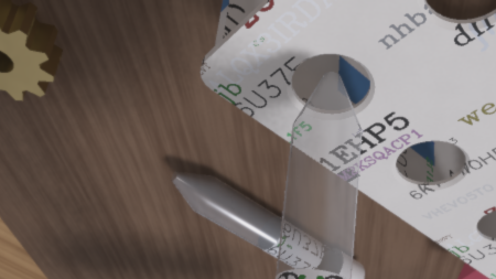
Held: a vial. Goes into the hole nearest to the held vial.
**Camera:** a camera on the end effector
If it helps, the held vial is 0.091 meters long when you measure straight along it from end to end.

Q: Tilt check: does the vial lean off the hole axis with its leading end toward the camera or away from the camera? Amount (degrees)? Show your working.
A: Leading end at [331, 77]
30 mm back along its center line: [319, 208]
If it were straight, that would be at [325, 193]
The difference has a component of 17.7 px away from the camera
At about 3.16 px/mm, that's 17.7 / 3.16 = 5.6 mm
Its rear end leans asin(5.6 / 30) = 11° that way, so its leading end points toward the camera
Answer: toward, 11°
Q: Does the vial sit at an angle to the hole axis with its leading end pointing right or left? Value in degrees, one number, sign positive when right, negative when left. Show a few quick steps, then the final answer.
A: Leading end at [331, 77]
30 mm back along its center line: [319, 208]
If it were straight, that would be at [325, 193]
The difference has a component of 4.5 px left
At about 5.26 px/mm, that's 4.5 / 5.26 = 0.9 mm
Its rear end leans asin(0.9 / 30) = 2° that way, so its leading end points right
Answer: +2
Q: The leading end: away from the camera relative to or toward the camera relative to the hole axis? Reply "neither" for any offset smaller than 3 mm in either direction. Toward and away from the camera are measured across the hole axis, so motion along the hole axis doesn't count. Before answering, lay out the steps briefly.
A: Leading end at [331, 77], hole at [330, 88]
Gap along the axis ≈ 2.4 mm
Pushed straight in, it lands at [332, 68]
Its miss has a component of 20.0 px toward the camera
Scale that way ≈ 3.59 px/mm
Offset = 20.0 / 3.59 = 5.6 mm
Answer: toward
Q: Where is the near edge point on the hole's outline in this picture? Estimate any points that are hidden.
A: [332, 57]
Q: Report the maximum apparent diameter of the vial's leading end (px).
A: 17 px
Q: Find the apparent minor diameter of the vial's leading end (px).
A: 10 px
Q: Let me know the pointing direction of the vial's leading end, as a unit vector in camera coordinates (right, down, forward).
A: [0.09, -0.95, 0.29]
